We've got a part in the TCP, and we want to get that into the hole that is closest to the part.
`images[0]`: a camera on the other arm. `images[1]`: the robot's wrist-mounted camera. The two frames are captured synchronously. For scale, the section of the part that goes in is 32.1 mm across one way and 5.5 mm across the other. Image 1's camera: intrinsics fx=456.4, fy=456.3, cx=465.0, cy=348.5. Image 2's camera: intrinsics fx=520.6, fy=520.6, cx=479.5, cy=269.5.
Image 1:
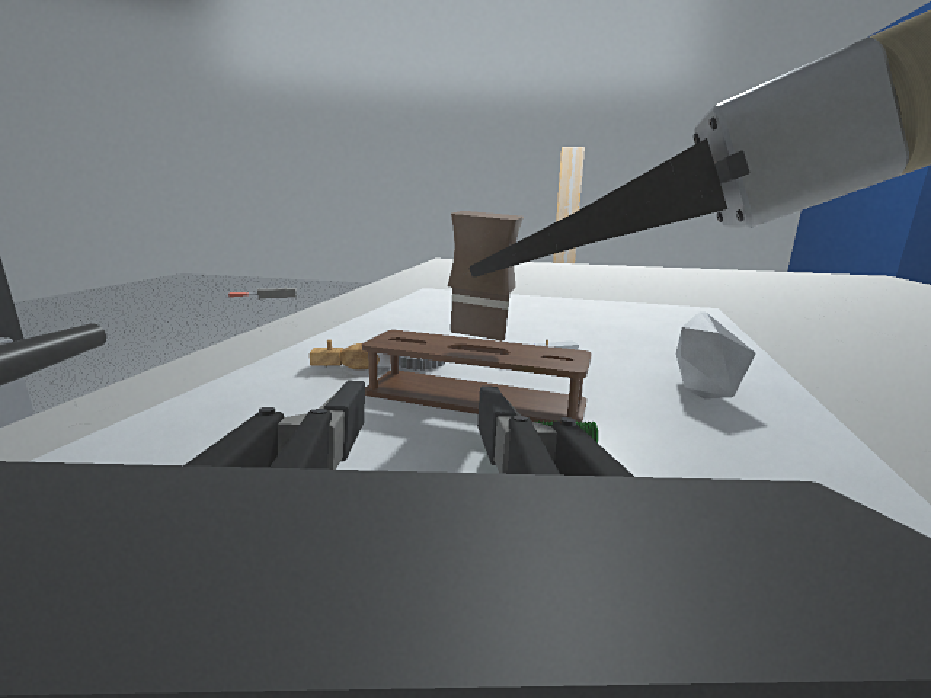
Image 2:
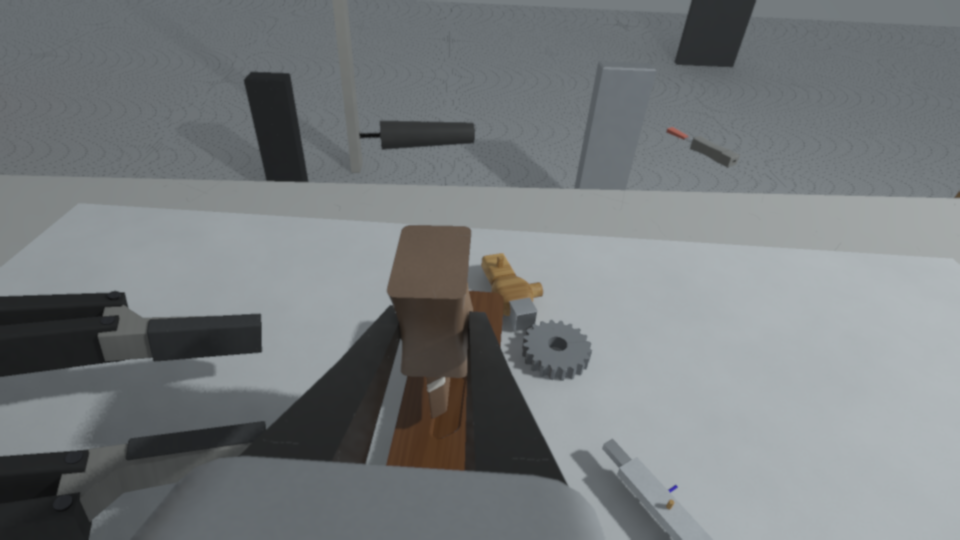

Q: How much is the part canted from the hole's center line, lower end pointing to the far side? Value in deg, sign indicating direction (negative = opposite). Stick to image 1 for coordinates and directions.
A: 4
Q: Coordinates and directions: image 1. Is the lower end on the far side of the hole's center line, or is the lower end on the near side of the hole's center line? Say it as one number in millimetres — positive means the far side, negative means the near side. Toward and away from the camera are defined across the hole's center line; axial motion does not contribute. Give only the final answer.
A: -2.8
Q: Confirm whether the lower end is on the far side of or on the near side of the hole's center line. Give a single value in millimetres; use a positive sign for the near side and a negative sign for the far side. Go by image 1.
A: 2.8
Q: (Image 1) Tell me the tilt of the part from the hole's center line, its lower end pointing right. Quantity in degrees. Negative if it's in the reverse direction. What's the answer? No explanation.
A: -3
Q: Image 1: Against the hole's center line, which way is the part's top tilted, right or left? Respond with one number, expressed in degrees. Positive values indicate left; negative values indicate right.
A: -3
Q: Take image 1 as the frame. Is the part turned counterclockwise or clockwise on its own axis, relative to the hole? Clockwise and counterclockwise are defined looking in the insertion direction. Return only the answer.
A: Counterclockwise
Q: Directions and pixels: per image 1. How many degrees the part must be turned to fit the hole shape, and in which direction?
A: 2° clockwise
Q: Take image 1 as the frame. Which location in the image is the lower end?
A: [478, 335]
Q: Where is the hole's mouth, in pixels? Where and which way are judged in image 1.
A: [479, 348]
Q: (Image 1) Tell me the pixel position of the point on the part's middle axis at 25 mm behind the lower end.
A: [481, 292]
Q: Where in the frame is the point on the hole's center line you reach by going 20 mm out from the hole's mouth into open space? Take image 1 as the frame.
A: [479, 314]
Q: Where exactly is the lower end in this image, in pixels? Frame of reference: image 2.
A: [442, 384]
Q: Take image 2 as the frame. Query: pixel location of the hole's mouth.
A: [449, 398]
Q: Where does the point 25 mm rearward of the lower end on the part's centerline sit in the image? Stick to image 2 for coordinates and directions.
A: [439, 343]
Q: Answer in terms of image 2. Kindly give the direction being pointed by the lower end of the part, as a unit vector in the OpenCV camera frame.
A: [0.00, 0.74, 0.67]
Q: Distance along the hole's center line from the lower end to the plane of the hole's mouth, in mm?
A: 8.7 mm
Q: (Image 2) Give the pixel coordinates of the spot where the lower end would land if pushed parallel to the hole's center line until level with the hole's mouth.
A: [442, 398]
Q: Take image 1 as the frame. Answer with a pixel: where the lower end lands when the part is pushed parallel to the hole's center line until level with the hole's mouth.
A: [477, 350]
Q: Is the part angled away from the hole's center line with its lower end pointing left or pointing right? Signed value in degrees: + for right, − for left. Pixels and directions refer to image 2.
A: 3
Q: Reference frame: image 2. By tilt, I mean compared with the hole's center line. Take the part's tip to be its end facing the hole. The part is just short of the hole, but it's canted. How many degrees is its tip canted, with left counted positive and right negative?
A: -3°
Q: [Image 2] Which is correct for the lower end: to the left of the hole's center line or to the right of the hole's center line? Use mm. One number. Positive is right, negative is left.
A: -2.9
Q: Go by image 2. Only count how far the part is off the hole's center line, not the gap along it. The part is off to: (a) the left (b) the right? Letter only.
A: a
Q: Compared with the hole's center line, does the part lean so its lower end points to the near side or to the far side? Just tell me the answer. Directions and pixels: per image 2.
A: Far side
